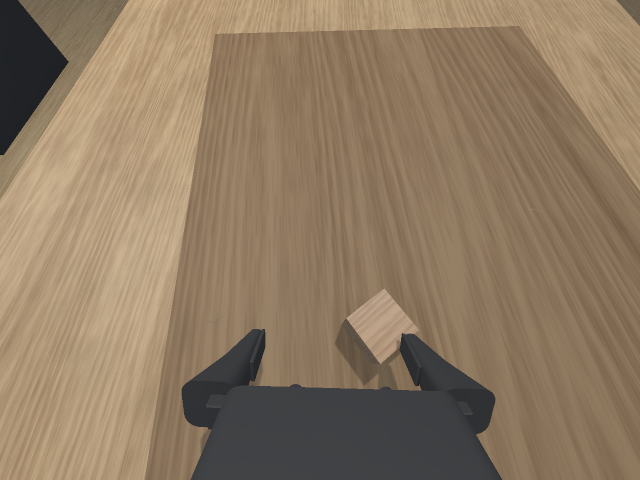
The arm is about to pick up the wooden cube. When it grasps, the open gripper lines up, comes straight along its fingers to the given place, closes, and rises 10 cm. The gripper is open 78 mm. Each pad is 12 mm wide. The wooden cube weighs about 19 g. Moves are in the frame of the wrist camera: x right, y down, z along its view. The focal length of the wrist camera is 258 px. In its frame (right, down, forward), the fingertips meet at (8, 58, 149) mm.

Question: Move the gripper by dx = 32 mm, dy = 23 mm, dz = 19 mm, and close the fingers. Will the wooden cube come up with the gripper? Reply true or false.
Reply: false

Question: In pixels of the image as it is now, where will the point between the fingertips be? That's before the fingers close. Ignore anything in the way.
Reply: (379, 363)
